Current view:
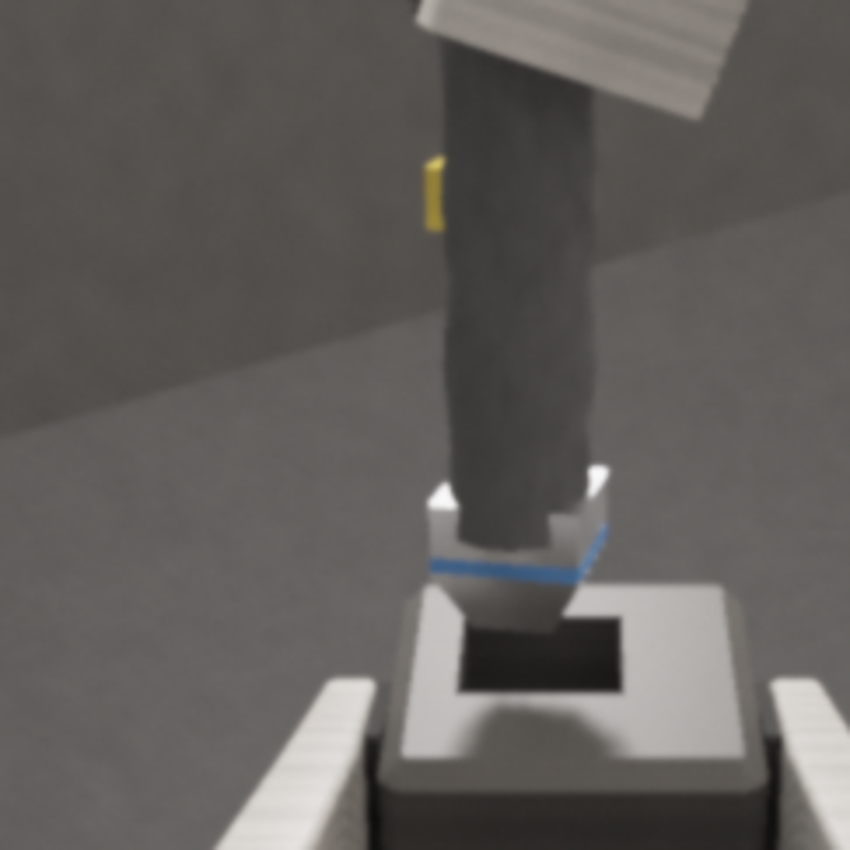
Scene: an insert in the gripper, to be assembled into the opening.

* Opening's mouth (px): (541, 653)
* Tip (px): (521, 615)
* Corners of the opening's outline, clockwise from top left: (465, 617), (619, 617), (622, 692), (457, 692)
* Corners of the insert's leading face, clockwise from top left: (491, 598), (568, 604), (552, 633), (472, 627)
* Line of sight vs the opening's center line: 62°
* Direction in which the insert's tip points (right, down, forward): [-0.01, 0.91, 0.41]
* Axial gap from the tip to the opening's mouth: 6.3 mm
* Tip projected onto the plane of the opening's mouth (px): (522, 675)
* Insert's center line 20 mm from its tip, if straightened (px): (518, 410)
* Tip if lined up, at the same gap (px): (540, 594)
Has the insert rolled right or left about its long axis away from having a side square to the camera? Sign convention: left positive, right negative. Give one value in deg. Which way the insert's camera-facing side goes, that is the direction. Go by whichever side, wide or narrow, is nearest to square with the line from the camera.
+13
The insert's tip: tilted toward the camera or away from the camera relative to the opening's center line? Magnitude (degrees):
5° toward
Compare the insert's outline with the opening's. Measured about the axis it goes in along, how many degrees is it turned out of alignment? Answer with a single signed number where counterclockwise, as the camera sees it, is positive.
-12 degrees
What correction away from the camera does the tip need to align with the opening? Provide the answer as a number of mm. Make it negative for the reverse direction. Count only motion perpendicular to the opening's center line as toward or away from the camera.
+4.3
